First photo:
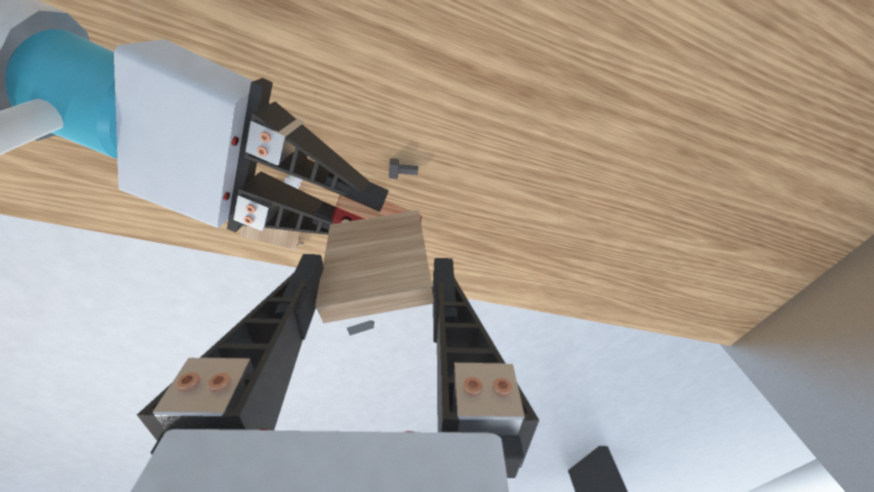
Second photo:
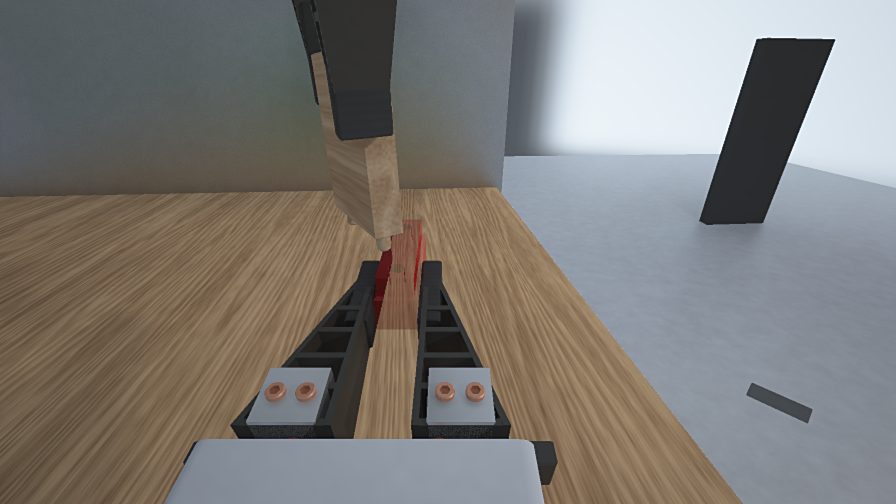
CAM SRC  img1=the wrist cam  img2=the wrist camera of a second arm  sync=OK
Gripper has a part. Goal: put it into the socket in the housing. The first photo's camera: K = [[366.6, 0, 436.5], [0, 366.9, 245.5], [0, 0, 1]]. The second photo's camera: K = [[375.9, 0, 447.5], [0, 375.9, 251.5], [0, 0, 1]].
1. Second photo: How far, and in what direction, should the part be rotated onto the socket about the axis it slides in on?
32 degrees clockwise
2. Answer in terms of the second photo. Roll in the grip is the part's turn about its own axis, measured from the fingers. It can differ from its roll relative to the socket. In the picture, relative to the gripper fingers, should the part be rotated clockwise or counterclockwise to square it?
It should be rotated clockwise.
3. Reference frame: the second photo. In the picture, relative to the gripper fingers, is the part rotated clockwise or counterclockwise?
It's rotated counterclockwise.
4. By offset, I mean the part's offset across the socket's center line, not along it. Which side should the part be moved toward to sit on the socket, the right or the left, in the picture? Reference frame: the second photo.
right
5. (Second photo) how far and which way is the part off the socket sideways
13 mm left
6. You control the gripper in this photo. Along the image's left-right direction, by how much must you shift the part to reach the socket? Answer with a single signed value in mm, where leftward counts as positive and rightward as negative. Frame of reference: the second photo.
-13 mm
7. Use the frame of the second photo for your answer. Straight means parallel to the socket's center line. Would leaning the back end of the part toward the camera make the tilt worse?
No
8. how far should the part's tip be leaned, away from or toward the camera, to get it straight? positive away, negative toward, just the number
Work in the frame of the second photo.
+7°
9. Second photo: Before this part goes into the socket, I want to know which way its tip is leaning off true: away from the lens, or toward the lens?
Toward the lens
